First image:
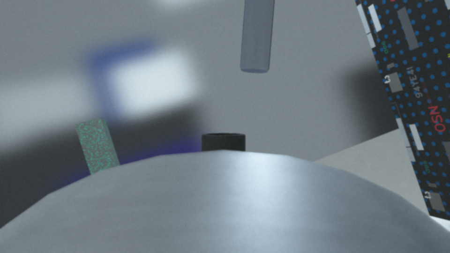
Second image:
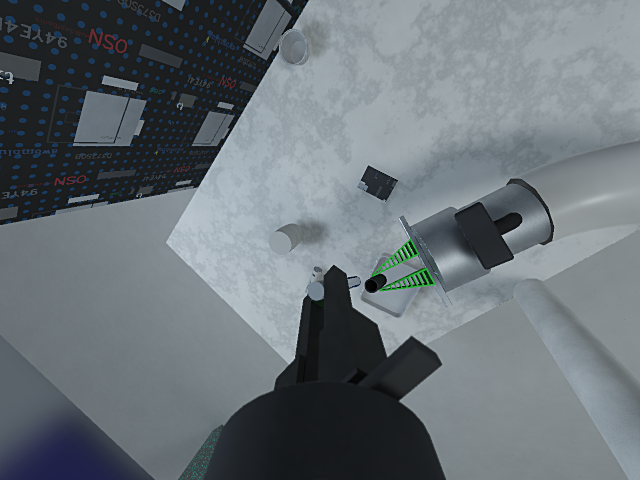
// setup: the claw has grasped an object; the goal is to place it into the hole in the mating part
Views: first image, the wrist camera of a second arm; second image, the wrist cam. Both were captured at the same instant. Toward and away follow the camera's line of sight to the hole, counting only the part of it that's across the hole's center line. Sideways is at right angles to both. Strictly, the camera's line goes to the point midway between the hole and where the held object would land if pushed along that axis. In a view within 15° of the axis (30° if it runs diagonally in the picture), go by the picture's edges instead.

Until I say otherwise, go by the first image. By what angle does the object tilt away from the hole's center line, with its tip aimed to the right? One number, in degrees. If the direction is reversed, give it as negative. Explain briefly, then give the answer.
Tip at (254, 71)
20 mm back along its center line: (258, 16)
If it were straight, that would be at (254, 16)
The difference has a component of 4.1 px to the right
At about 2.72 px/mm, that's 4.1 / 2.72 = 1.5 mm
Its tail end leans asin(1.5 / 20) = 4° that way, so its tip points to the left
So: -4

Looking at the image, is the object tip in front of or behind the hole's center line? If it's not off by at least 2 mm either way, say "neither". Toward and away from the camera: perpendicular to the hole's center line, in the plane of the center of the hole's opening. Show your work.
The first image: tip at (254, 71), hole at (223, 134)
The second image: tip at (356, 281), hole at (371, 285)
Let g be the gap along the axis, d the offset away from the first image's camera, and s the offset to the right in the first image
s ≈ 11.1 mm
In the first image it looks 23.5 mm out along the axis: 1.0 g + 0.06 d = 23.5
In the second image it looks 10.2 mm out along the axis: 0.31 g + 0.93 d - 0.18 s = 10.2
Solving: g = 23.2 mm, d = 5.4 mm
So: Behind
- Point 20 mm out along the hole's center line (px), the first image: (223, 77)
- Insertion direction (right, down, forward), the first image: [0.00, 1.00, 0.04]
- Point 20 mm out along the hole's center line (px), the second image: (366, 289)
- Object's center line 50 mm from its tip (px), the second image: (335, 286)
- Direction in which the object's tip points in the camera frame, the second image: [0.44, 0.03, 0.90]
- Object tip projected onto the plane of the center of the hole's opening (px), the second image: (362, 278)
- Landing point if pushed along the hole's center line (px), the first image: (253, 133)
